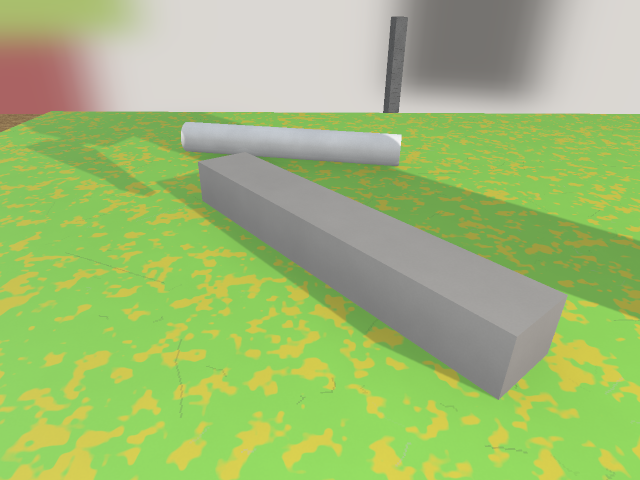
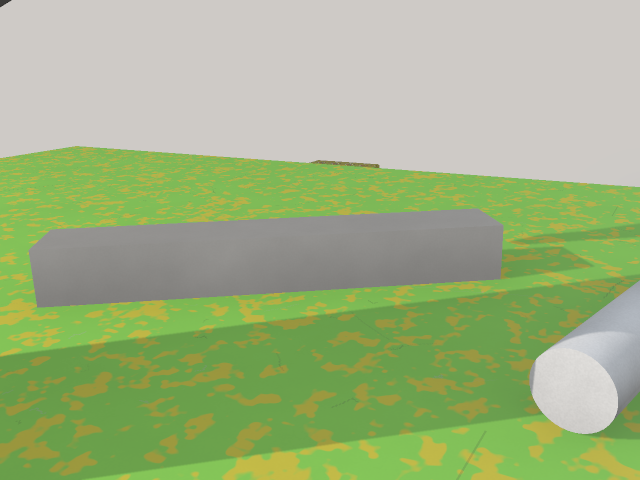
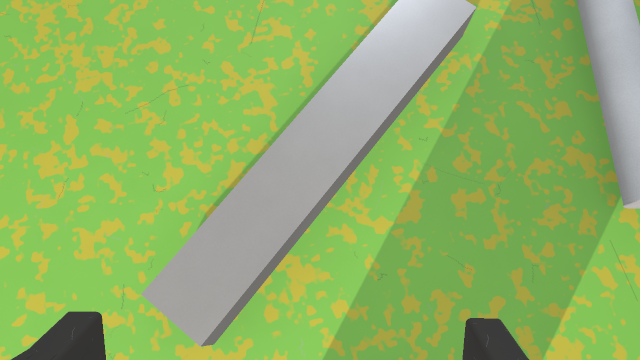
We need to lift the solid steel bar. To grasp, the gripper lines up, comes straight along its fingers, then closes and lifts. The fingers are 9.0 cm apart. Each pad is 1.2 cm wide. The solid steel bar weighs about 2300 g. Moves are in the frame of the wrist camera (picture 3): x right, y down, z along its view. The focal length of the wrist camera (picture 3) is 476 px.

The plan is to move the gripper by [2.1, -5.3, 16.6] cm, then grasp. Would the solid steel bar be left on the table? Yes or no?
Yes
